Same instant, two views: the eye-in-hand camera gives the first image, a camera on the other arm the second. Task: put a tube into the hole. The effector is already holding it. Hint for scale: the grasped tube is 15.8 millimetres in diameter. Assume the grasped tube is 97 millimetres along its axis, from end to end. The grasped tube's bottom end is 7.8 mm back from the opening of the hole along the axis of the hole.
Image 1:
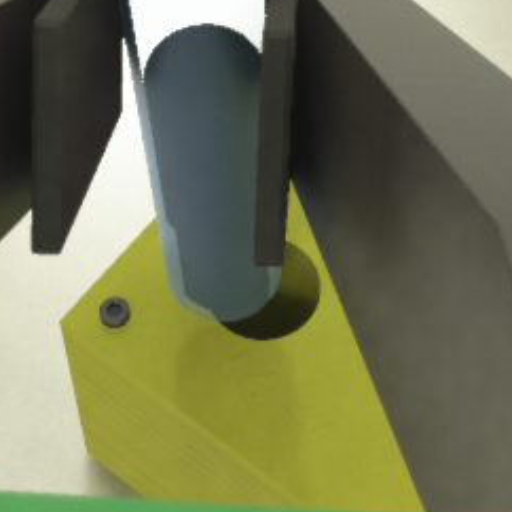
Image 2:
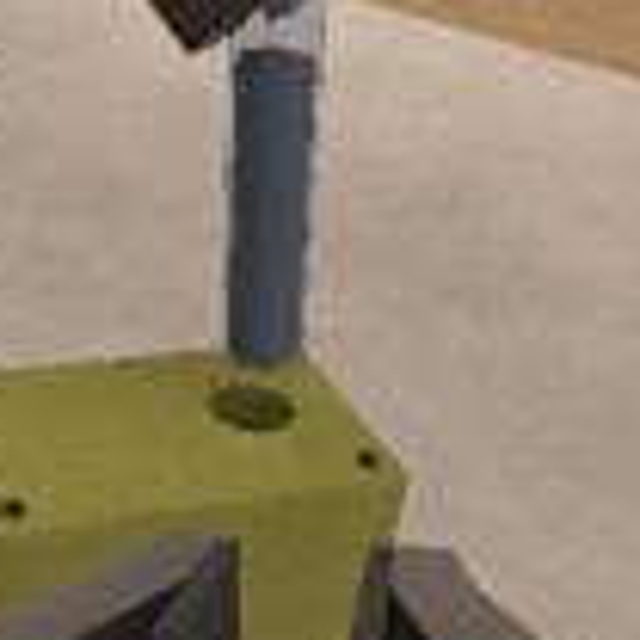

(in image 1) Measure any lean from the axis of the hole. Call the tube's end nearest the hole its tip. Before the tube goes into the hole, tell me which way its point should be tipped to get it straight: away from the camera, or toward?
Toward
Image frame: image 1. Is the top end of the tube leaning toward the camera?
Yes
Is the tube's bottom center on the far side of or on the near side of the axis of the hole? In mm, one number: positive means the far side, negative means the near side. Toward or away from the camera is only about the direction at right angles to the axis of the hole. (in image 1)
-1
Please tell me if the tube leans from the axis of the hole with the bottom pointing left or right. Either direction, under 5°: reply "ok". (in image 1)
ok
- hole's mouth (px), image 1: [262, 287]
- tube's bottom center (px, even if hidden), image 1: [224, 269]
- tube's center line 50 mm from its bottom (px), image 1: [206, 95]
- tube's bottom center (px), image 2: [262, 357]
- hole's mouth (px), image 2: [250, 408]
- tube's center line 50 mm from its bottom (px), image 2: [275, 85]
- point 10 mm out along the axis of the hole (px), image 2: [257, 360]
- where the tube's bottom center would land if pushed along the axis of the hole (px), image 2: [257, 393]
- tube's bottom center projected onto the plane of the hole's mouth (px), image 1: [225, 296]
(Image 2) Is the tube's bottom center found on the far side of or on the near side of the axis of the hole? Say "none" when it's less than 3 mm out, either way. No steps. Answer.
far side
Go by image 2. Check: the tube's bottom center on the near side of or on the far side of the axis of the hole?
far side
